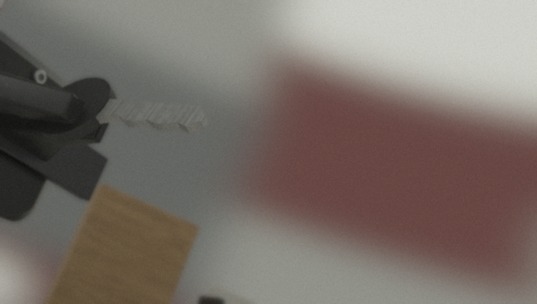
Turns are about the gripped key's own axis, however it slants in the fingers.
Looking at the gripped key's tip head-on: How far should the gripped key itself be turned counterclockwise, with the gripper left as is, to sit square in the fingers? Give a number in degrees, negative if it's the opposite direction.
17
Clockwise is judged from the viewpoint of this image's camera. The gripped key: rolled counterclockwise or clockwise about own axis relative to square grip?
Clockwise
